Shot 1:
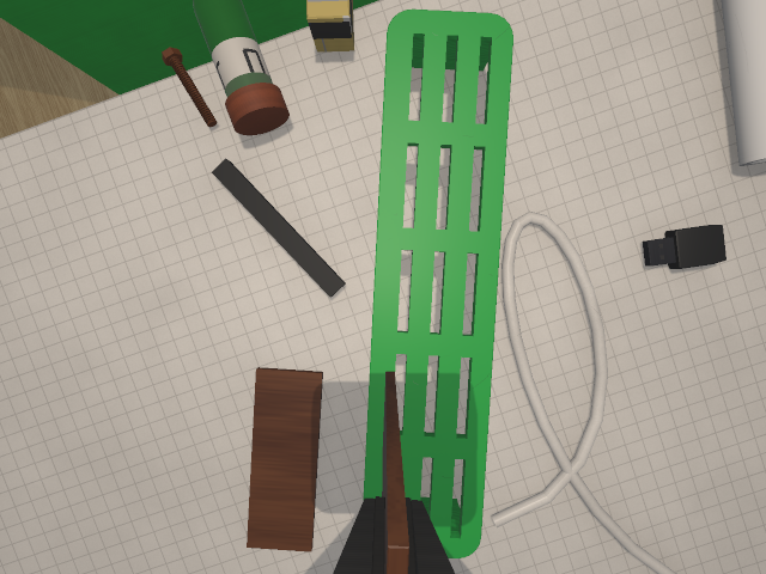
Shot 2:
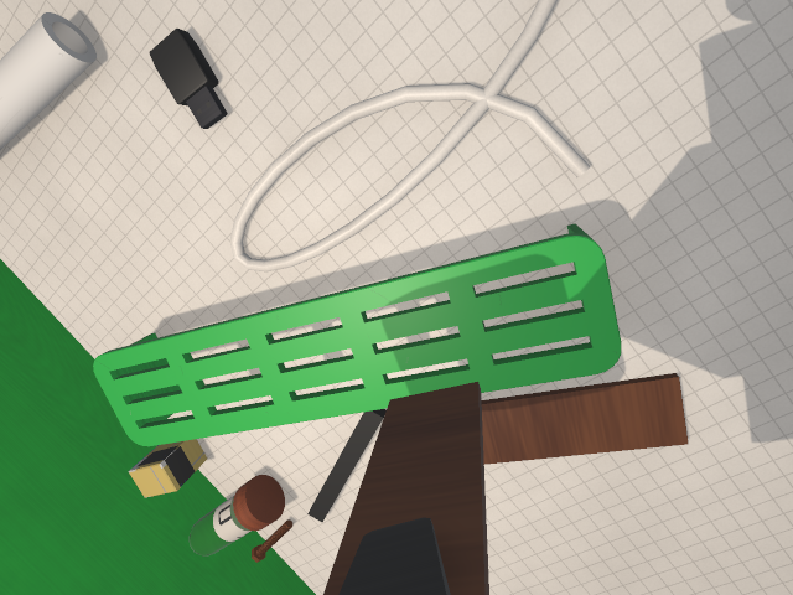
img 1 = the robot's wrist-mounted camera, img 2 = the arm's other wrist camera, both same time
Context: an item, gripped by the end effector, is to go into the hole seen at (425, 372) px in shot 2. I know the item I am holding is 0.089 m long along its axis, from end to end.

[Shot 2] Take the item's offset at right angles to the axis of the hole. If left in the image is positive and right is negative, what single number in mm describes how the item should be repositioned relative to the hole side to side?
+5 mm
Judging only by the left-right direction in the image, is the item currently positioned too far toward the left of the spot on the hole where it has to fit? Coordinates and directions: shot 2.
No
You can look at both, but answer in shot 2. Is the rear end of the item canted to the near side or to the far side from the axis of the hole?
near side
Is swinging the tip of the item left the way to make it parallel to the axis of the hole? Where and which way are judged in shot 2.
no
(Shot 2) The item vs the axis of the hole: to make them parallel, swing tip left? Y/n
no
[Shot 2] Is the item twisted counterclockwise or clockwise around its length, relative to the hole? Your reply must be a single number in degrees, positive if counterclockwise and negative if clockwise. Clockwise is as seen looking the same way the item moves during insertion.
+1
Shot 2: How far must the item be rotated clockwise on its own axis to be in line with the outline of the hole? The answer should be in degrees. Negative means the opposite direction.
+1
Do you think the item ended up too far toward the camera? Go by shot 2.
No
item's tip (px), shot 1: (388, 412)
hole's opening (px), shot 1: (399, 394)
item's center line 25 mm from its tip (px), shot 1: (389, 444)
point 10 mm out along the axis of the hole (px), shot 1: (400, 402)
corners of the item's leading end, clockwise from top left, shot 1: (385, 370), (394, 371), (391, 452), (382, 452)
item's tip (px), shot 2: (434, 394)
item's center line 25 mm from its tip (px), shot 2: (427, 437)
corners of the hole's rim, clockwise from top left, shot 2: (382, 374), (467, 358), (470, 369), (385, 384)
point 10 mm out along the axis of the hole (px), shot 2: (420, 385)
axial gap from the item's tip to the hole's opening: 10 mm
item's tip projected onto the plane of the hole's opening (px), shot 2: (438, 380)
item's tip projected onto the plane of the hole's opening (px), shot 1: (388, 403)
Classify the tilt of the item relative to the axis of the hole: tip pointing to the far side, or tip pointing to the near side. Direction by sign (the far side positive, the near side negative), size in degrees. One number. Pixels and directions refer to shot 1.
-3
